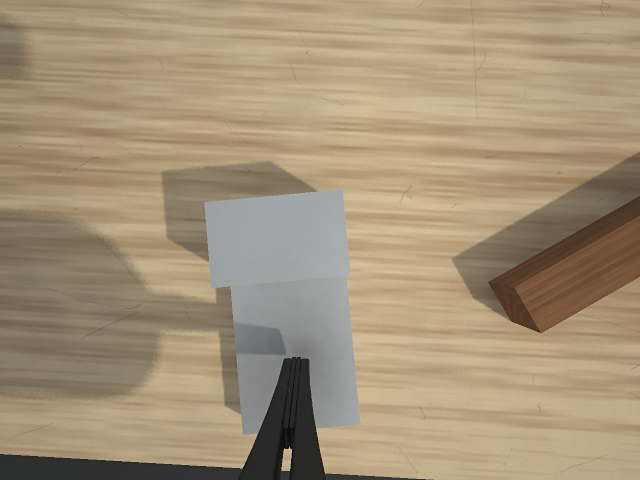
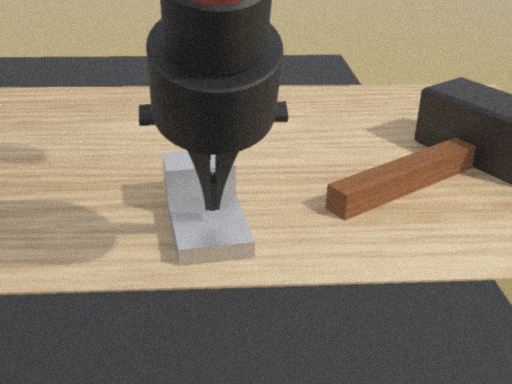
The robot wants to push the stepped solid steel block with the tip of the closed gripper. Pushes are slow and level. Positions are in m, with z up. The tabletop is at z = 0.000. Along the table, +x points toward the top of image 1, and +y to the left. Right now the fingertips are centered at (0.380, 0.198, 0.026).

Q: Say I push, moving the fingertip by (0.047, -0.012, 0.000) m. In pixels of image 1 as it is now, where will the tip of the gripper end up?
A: (326, 251)

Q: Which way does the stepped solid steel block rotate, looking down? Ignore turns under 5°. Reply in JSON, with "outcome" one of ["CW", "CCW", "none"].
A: {"outcome": "CCW"}

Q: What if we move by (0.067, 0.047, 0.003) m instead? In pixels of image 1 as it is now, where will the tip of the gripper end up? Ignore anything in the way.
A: (180, 202)

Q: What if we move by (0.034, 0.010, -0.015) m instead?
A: (277, 279)

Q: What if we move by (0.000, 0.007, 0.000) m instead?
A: (278, 365)
